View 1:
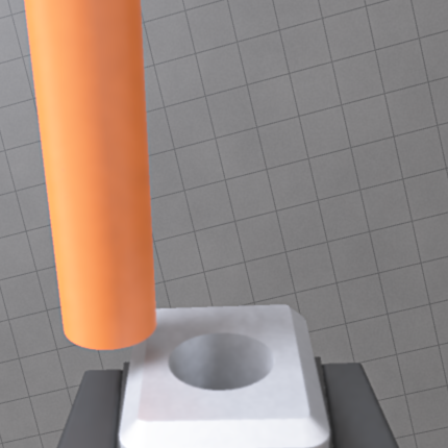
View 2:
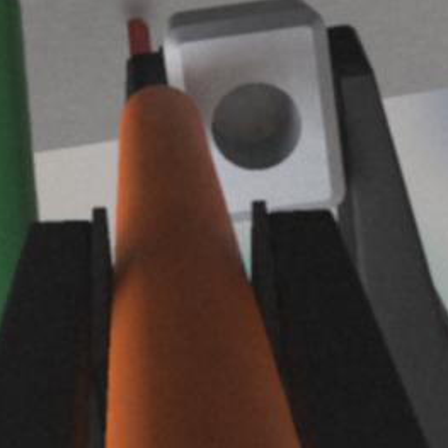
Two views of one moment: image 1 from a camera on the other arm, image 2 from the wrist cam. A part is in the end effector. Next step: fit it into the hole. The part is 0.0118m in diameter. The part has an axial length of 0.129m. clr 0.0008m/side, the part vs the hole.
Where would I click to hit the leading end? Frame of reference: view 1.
[110, 325]

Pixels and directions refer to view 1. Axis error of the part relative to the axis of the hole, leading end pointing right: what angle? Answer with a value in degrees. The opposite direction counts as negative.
-1

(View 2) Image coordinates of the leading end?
[160, 124]

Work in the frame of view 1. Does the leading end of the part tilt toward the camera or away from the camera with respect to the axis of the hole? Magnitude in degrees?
0°

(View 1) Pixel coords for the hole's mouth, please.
[221, 360]

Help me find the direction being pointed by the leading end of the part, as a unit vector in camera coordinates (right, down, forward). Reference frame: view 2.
[0.02, -0.19, 0.98]

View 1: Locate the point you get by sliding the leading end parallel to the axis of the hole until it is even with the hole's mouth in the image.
[113, 350]

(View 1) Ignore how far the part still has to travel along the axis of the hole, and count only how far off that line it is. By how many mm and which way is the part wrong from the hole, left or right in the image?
13.6 mm left

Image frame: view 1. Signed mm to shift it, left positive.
-13.6 mm

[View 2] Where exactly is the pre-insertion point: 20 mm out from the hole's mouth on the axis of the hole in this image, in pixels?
[267, 154]

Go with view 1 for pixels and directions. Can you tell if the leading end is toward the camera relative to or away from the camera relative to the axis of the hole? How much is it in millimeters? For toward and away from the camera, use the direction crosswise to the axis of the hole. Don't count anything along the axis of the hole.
away, 4.1 mm

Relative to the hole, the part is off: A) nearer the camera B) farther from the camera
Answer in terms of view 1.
B

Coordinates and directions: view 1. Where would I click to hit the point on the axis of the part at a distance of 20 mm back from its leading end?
[97, 173]

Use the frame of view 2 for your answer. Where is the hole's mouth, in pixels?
[256, 126]

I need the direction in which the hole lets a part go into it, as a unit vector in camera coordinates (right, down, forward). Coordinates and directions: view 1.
[0.06, 0.86, 0.51]

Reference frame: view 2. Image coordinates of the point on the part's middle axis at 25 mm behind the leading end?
[164, 161]

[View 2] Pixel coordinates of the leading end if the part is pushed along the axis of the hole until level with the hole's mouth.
[160, 119]

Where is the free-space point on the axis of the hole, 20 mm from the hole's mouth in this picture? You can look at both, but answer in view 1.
[216, 210]
